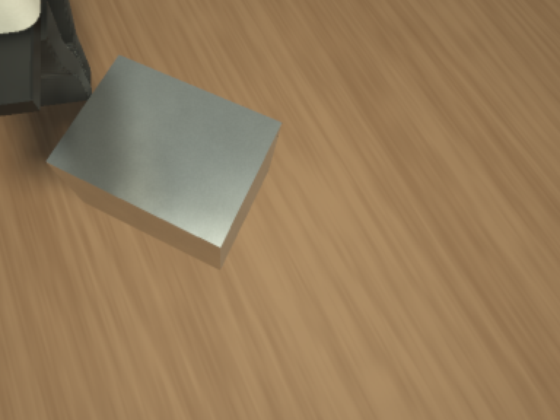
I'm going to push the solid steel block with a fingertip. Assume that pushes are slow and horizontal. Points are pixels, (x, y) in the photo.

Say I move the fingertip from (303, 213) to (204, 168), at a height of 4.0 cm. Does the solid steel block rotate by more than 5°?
No.
